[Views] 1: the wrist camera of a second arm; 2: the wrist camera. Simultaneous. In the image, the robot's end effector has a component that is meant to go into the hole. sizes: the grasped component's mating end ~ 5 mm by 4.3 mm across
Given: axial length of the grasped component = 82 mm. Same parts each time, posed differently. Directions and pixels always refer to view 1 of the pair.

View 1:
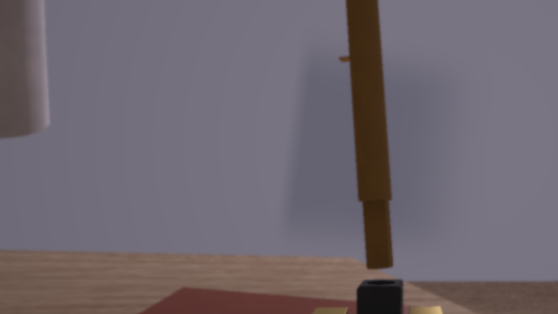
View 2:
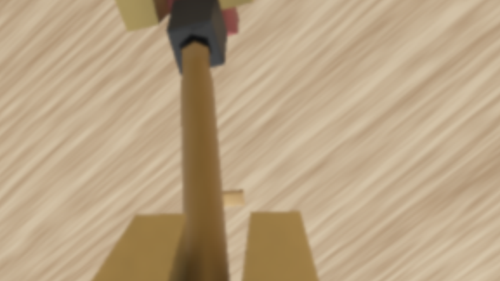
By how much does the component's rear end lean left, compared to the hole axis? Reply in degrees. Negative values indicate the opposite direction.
4
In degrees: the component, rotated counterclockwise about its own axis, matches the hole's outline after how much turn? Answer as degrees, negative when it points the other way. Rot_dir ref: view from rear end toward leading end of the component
13
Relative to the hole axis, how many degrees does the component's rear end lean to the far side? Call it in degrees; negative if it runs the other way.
3
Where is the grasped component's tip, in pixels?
[380, 268]

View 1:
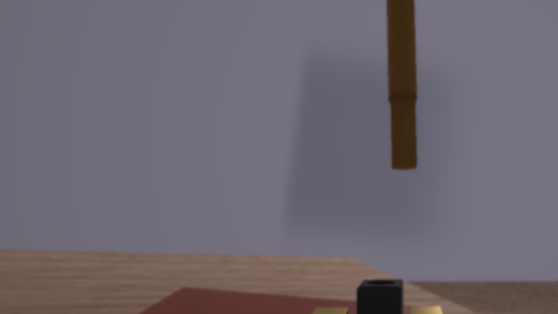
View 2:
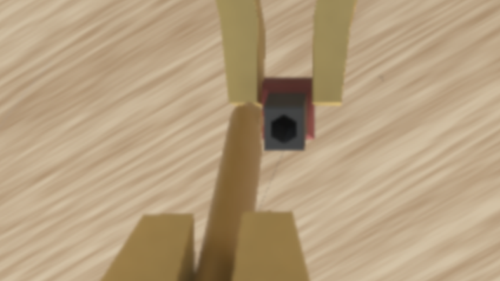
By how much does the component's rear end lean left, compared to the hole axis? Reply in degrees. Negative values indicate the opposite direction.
1
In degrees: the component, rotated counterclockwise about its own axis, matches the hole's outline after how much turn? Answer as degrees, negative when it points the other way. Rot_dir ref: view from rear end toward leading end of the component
-5
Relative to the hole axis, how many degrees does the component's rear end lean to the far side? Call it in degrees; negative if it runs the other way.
7
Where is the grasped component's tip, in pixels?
[404, 167]

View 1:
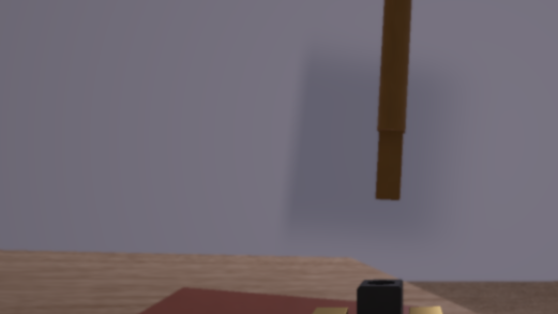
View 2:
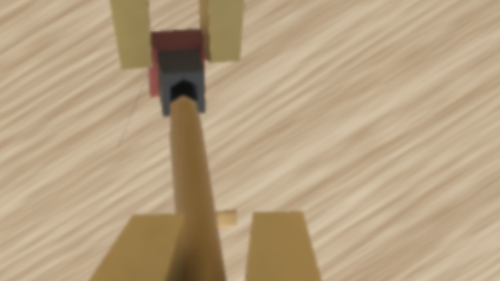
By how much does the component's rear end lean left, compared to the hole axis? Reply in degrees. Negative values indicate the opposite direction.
-2
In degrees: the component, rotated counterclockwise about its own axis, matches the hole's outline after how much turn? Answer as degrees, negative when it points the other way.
0
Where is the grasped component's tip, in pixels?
[387, 199]

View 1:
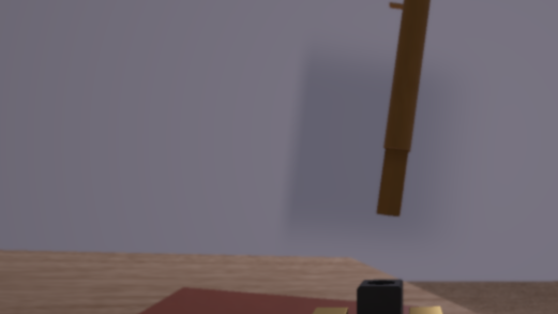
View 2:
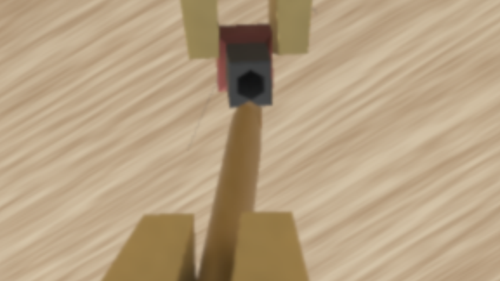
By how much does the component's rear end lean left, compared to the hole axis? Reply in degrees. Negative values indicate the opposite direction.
-7
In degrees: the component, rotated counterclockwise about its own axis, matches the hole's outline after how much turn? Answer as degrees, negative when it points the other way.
0
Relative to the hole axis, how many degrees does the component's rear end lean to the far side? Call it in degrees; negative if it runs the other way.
0
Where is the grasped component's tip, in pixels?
[388, 215]

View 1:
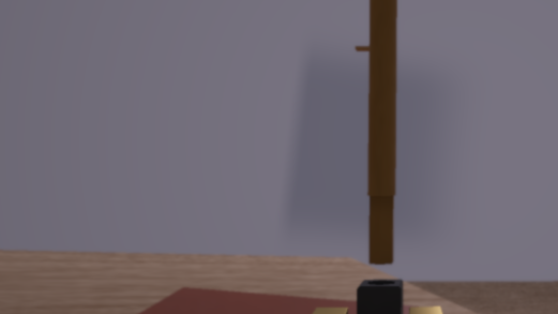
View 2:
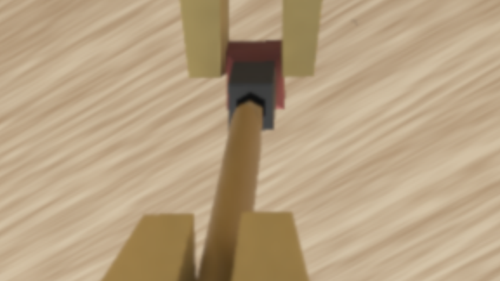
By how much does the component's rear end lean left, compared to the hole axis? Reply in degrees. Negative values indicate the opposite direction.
0
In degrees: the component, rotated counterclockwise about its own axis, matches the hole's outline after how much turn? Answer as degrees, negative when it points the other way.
0
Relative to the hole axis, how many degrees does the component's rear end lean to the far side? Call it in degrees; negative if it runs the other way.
0
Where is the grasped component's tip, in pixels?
[381, 263]

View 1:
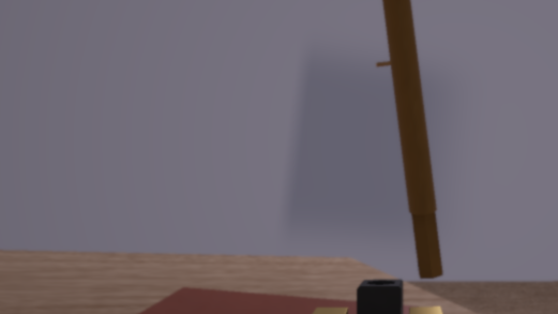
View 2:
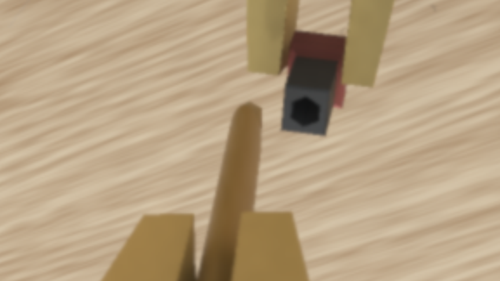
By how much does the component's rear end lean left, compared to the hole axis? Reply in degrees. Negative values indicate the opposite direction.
7
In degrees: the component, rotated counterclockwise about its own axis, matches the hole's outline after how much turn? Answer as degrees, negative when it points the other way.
-6
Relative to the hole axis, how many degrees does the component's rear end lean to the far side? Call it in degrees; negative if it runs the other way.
-6
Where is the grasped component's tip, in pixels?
[431, 275]
